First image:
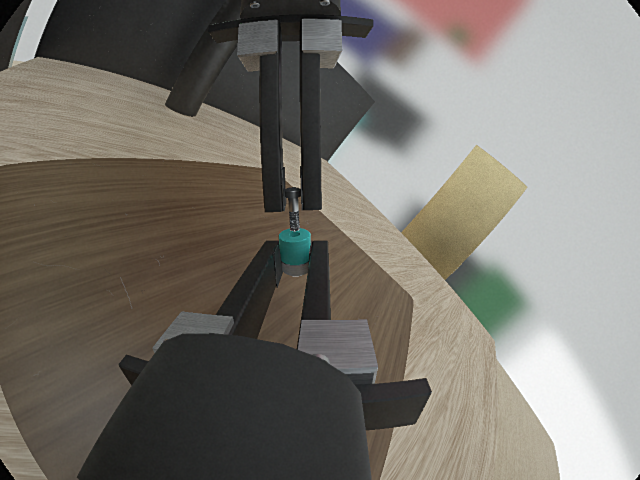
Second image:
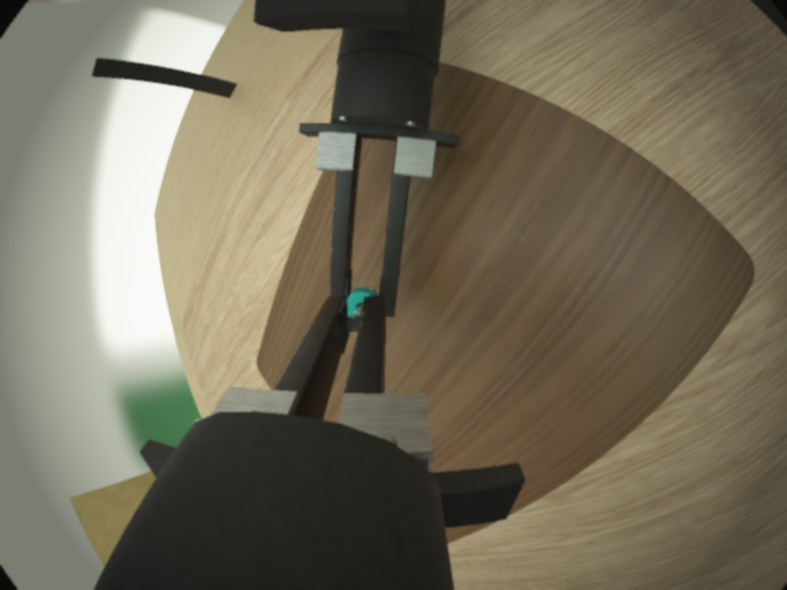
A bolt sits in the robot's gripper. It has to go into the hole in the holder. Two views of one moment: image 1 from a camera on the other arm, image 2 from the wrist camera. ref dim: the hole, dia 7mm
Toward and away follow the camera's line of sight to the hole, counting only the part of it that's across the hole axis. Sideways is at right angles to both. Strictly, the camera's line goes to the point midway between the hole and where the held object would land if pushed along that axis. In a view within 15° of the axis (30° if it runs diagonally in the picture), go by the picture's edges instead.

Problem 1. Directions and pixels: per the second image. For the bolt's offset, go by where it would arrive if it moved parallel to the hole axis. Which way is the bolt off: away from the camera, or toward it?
away

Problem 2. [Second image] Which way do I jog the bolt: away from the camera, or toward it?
toward

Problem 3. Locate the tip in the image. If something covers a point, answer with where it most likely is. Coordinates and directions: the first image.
(294, 229)

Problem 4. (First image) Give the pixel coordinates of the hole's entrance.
(294, 234)

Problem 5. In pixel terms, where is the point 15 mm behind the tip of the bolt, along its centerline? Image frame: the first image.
(293, 206)

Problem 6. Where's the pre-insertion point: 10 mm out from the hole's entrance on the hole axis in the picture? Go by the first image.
(293, 218)

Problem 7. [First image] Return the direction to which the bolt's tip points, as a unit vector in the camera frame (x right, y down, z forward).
[0.00, 0.88, 0.48]

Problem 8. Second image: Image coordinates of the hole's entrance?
(360, 308)

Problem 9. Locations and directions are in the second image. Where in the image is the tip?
(359, 312)

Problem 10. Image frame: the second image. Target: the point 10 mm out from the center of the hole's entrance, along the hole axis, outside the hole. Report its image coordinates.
(359, 312)

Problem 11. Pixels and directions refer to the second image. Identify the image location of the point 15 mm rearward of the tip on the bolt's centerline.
(357, 319)

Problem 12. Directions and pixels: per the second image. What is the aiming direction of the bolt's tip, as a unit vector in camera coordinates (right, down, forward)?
[-0.03, -0.23, 0.97]

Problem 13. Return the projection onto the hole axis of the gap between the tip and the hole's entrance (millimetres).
2.2

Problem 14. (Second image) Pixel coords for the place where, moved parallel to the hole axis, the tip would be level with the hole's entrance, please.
(360, 311)

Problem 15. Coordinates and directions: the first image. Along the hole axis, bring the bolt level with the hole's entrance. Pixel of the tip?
(295, 233)
